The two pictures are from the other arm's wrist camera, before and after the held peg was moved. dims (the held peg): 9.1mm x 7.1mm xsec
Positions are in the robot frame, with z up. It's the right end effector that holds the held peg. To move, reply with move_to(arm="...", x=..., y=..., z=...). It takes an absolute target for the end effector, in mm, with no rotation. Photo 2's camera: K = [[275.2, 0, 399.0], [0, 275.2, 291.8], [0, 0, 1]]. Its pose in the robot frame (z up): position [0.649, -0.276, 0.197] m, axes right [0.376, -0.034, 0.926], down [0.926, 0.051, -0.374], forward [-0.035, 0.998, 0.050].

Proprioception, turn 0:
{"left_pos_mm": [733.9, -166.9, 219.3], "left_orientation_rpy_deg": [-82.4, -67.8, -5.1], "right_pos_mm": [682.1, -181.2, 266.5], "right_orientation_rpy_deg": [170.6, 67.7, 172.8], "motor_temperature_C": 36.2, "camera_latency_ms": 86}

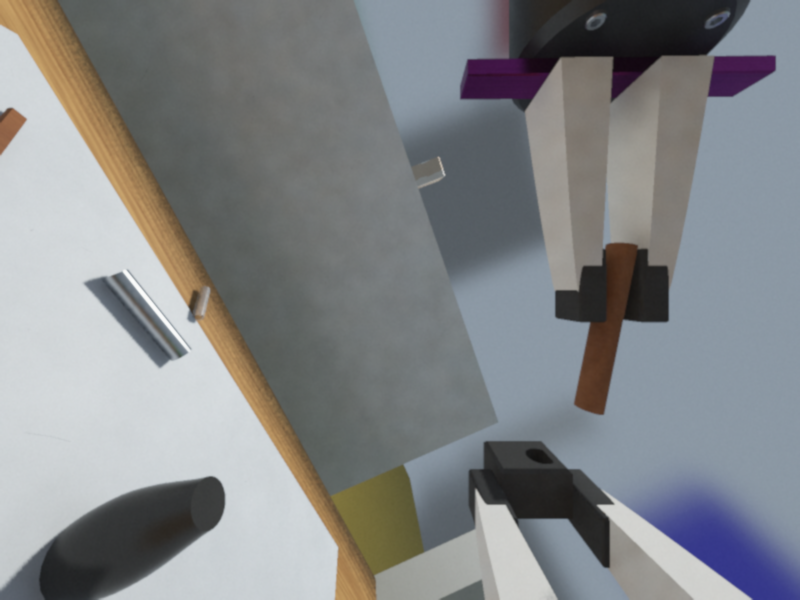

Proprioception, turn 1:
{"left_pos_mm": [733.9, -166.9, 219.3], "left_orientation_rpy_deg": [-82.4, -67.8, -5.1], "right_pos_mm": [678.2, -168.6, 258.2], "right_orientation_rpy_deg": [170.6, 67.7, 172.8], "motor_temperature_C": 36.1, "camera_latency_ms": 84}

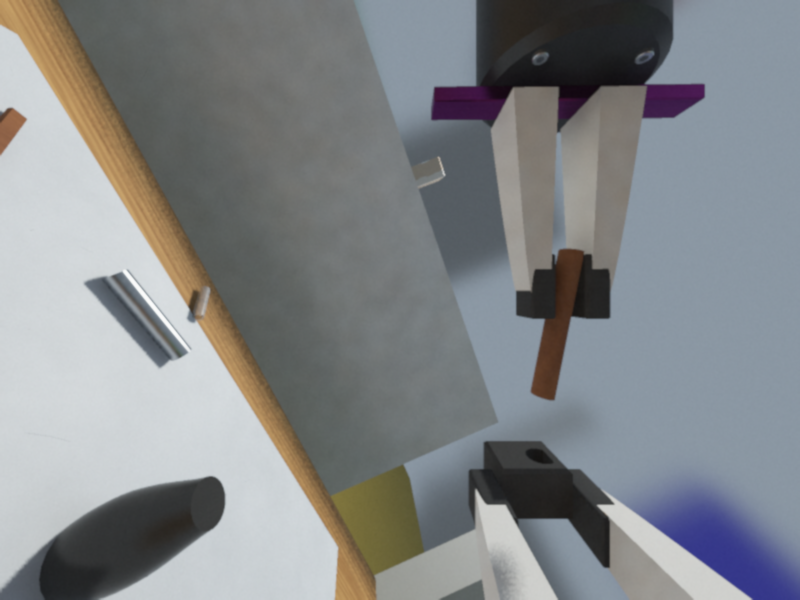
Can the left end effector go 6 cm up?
move_to(arm="left", x=733.9, y=-166.9, z=279.3)
